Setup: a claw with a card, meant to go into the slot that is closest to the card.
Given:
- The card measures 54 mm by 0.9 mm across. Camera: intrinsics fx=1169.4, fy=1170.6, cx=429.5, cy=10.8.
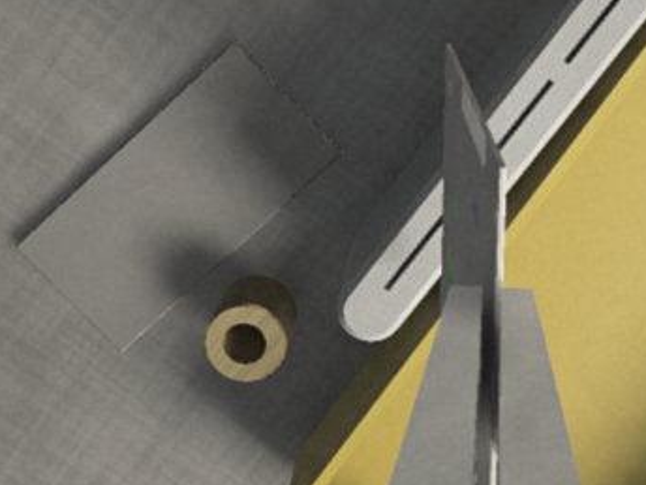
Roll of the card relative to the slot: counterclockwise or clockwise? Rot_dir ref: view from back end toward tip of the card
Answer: Counterclockwise

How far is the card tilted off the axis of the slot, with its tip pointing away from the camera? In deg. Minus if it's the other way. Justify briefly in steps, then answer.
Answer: Tip at [445, 183]
50 mm back along its center line: [468, 278]
If it were straight, that would be at [440, 286]
The difference has a component of 7.7 px closer to the camera
At about 6.39 px/mm, that's 7.7 / 6.39 = 1.2 mm
Its back end leans asin(1.2 / 50) = 1° that way, so its tip points farther from the camera
=> 1

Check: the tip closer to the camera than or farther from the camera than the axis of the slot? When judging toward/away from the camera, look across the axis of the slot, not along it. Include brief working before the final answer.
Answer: Tip at [445, 183], slot at [467, 187]
Gap along the axis ≈ 9.5 mm
Pushed straight in, it lands at [445, 168]
Its miss has a component of 18.0 px closer to the camera
Scale that way ≈ 4.85 px/mm
Offset = 18.0 / 4.85 = 3.7 mm
=> Closer

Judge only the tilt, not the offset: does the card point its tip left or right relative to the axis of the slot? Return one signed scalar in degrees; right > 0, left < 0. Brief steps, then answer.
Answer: Tip at [445, 183]
50 mm back along its center line: [468, 278]
If it were straight, that would be at [440, 286]
The difference has a component of 28.1 px right
At about 6.72 px/mm, that's 28.1 / 6.72 = 4.2 mm
Its back end leans asin(4.2 / 50) = 5° that way, so its tip points left
=> -5

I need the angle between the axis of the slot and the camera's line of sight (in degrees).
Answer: 18

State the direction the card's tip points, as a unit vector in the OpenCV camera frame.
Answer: [-0.06, -0.14, 0.99]

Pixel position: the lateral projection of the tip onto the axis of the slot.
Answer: [467, 202]
